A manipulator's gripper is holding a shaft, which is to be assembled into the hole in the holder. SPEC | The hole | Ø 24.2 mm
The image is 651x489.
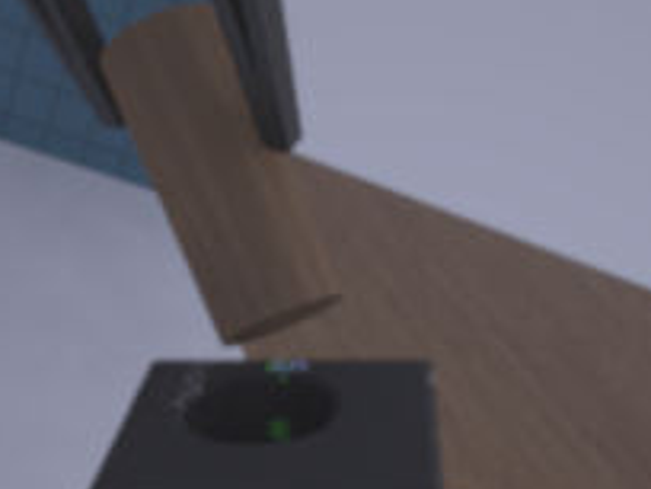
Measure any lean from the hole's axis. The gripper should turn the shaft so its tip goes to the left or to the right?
So the tip goes to the left.
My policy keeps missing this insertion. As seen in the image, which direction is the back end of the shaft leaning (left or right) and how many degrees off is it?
Left, 20 degrees
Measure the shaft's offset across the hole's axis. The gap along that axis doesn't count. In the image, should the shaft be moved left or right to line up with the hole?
Left
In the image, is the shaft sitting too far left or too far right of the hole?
Right
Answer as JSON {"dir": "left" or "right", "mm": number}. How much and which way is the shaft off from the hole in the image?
{"dir": "right", "mm": 4.5}
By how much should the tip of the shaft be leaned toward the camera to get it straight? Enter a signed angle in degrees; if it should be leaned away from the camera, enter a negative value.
-29°
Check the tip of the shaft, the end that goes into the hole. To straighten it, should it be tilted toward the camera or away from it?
Away from it
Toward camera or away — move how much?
8.8 mm toward the camera.
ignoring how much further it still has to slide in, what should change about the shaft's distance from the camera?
make it closer
